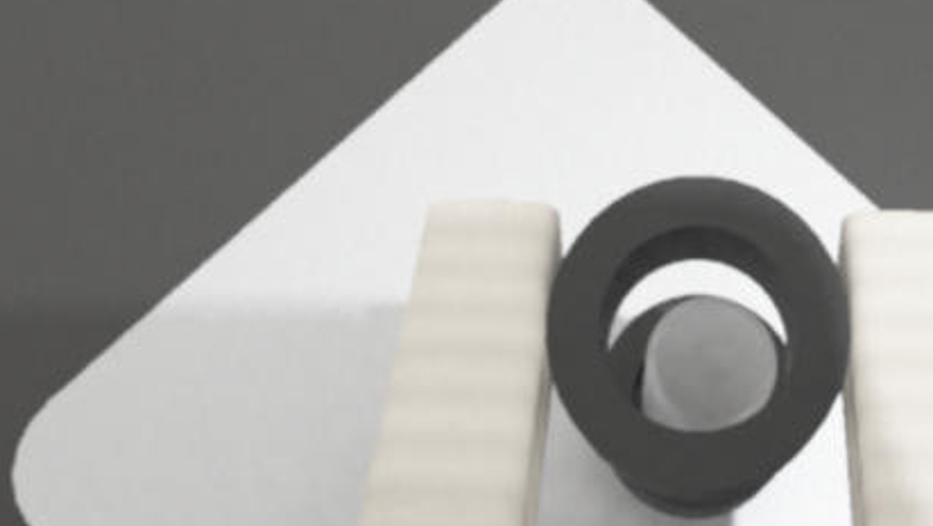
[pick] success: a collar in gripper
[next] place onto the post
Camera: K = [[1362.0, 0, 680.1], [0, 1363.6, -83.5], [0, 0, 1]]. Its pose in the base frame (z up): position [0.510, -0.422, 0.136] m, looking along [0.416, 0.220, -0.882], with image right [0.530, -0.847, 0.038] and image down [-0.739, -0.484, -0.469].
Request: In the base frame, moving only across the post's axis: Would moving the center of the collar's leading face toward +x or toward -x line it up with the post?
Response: +x

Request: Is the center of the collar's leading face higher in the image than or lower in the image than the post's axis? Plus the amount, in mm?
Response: lower, 1.9 mm

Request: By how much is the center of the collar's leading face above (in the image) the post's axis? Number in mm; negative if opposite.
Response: -1.9

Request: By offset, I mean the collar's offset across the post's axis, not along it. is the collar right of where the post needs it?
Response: no

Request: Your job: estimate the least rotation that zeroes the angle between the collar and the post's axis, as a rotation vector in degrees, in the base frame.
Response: [1, 3, 0]

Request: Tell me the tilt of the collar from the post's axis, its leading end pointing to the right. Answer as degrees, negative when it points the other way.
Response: 3

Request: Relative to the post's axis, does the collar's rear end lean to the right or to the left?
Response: left

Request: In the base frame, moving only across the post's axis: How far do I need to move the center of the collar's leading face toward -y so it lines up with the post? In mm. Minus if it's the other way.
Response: 0.5

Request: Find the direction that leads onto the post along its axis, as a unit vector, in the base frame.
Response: [0.00, 0.00, -1.00]

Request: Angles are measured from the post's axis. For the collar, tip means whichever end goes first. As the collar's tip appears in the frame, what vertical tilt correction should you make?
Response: Tip tilted down

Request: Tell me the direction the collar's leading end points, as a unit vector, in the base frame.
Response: [0.06, -0.02, -1.00]
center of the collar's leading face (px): (697, 351)
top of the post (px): (711, 361)
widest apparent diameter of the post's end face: 118 px
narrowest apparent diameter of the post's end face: 112 px
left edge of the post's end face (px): (655, 360)
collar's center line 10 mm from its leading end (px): (698, 325)
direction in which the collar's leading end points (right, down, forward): [0.01, 0.43, 0.90]
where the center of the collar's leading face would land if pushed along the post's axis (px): (687, 388)
